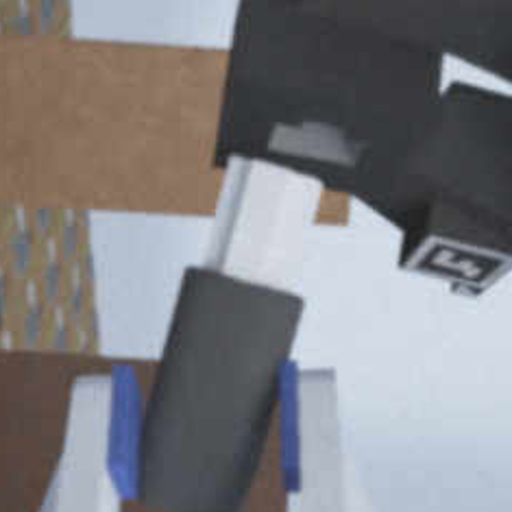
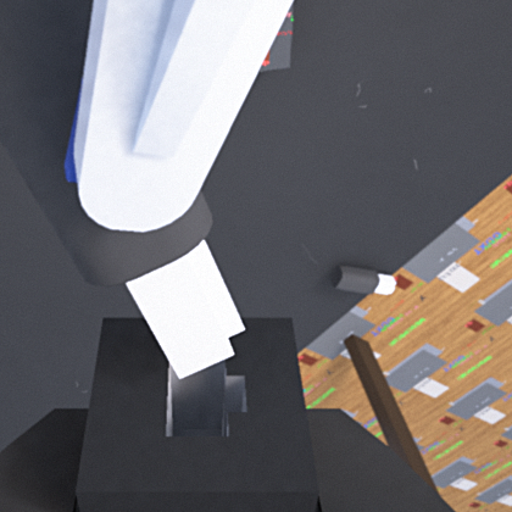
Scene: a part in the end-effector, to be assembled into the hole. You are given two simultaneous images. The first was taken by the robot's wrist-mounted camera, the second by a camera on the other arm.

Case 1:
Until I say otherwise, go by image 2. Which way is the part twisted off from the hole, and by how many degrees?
Counterclockwise, 13°
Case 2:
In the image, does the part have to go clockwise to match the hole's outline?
Yes.
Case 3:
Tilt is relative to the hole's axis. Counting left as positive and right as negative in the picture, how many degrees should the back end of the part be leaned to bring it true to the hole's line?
-22°
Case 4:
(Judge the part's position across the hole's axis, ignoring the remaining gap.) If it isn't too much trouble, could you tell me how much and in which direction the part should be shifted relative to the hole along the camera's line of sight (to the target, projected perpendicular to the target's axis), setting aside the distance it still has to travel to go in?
4.6 mm toward the camera
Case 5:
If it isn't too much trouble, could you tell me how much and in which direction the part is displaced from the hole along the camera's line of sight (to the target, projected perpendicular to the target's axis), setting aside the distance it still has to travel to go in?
4.6 mm away from the camera
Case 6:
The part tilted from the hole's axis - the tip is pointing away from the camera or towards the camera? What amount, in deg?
6° towards
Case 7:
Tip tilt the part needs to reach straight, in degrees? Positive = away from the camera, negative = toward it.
+6°
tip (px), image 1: (278, 170)
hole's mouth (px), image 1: (316, 145)
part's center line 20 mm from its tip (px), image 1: (237, 317)
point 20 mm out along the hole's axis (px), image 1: (298, 286)
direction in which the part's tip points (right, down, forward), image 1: [0.28, -0.95, -0.11]
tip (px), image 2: (197, 338)
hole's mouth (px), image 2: (197, 393)
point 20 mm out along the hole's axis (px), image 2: (197, 261)
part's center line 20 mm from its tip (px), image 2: (125, 197)
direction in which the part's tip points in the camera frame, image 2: [0.37, 0.77, 0.53]
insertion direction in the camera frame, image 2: [0.00, 0.76, 0.65]
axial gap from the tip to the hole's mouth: 4.6 mm
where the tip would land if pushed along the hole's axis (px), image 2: (197, 364)
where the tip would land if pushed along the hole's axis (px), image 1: (282, 138)
